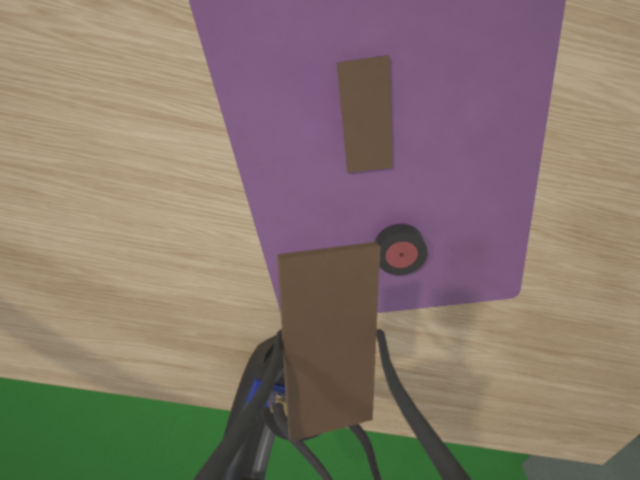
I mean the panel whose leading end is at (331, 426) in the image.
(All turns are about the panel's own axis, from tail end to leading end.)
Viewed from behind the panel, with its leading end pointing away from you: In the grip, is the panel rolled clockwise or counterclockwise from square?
Counterclockwise
